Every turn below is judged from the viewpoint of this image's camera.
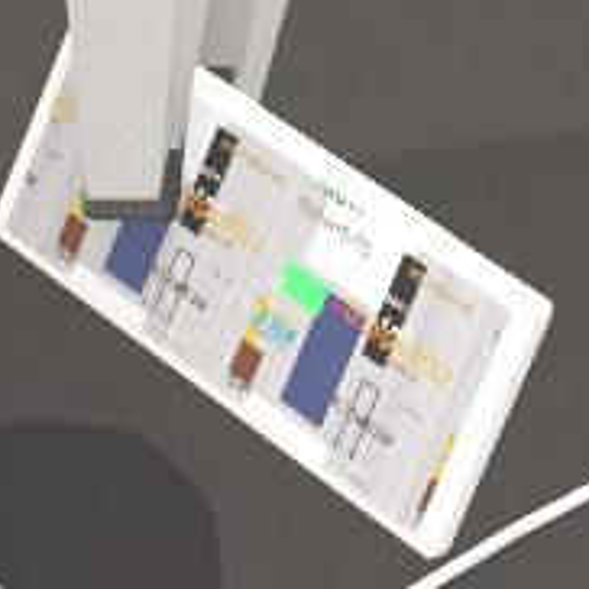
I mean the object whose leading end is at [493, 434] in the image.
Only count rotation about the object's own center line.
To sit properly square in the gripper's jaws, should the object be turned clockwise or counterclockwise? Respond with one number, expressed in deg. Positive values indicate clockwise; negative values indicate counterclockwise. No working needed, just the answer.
10
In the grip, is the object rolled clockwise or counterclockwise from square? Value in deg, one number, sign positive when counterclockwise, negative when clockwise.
10
